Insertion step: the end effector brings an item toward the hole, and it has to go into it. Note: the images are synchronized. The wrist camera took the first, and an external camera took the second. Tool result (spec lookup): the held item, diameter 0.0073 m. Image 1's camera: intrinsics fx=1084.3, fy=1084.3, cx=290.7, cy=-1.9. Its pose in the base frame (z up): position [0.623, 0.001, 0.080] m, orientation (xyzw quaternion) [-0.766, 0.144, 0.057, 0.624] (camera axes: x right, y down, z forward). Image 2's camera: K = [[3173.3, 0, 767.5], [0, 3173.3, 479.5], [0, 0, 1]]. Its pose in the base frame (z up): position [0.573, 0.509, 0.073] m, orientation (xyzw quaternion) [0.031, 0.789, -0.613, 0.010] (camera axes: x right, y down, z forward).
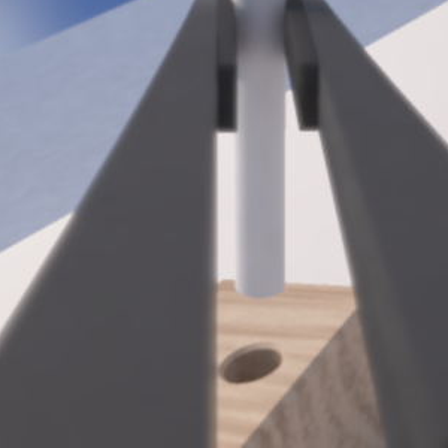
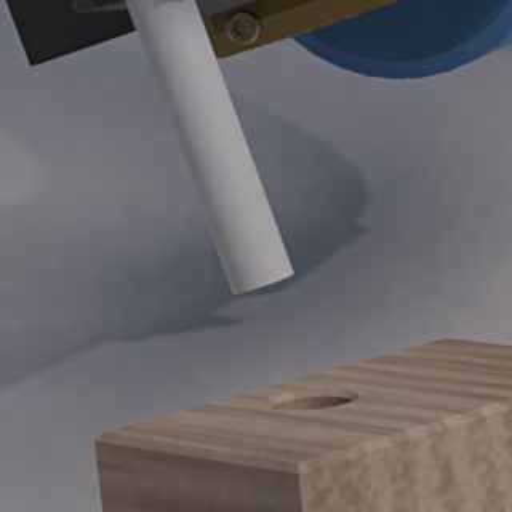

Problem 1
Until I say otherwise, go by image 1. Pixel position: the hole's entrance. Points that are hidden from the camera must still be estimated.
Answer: [251, 362]

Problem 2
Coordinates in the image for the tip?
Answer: [260, 285]

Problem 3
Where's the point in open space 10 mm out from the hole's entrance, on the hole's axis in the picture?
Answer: [233, 304]

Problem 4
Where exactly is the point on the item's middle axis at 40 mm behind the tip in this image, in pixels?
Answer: [259, 23]

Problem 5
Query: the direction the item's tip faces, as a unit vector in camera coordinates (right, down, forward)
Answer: [0.00, 0.97, 0.25]

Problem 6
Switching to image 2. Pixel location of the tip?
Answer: [263, 284]

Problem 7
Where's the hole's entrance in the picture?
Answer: [311, 399]

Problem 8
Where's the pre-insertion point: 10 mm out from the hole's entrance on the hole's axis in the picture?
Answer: [303, 314]

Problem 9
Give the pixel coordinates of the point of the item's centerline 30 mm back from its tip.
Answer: [172, 33]

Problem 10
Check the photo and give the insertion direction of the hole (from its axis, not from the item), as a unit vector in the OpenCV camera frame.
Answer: [0.05, 0.97, 0.25]

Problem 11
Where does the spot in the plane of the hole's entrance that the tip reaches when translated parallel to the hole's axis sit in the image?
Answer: [274, 395]

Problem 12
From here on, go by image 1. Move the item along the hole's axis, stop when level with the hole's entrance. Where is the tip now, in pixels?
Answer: [284, 363]

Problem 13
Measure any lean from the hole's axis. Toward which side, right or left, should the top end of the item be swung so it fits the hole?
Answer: left

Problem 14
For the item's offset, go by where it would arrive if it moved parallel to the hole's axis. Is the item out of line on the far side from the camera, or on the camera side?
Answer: On the camera side, 3 mm.

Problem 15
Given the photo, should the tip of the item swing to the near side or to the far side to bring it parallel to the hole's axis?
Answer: near side

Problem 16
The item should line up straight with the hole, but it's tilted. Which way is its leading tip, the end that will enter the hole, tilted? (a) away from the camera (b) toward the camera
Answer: a
